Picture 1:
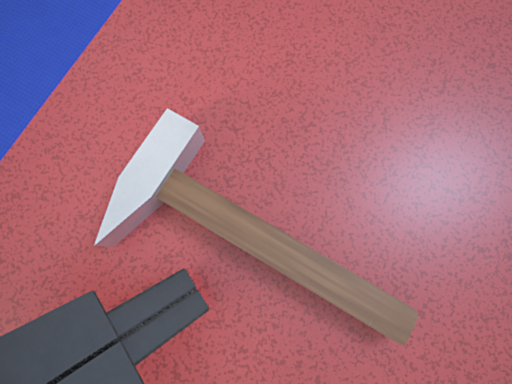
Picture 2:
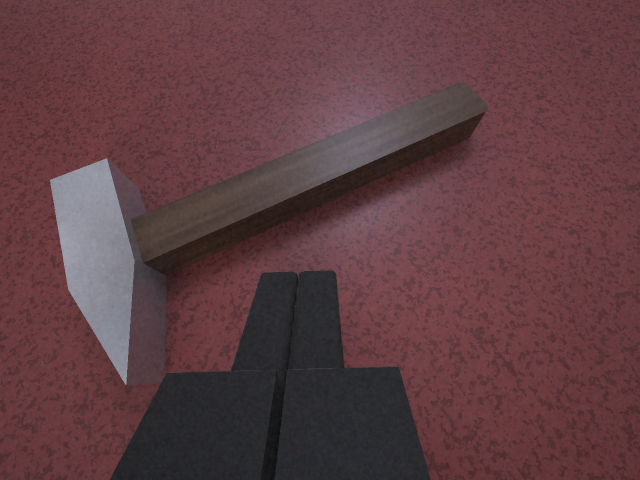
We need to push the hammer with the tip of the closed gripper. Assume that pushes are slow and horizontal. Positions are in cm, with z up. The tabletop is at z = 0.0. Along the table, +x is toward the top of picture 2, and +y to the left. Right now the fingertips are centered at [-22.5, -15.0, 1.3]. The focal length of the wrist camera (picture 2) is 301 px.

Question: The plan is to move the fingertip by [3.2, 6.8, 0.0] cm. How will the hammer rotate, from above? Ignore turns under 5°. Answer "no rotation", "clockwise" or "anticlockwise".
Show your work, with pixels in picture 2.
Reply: The push goes from [299, 292] to [140, 218].
In picture 2, it goes mostly left.
The center of mass is at [139, 242].
The push's line passes above the center of mass.
Pushing left, above the center of mass, turns it counterclockwise.
Answer: anticlockwise
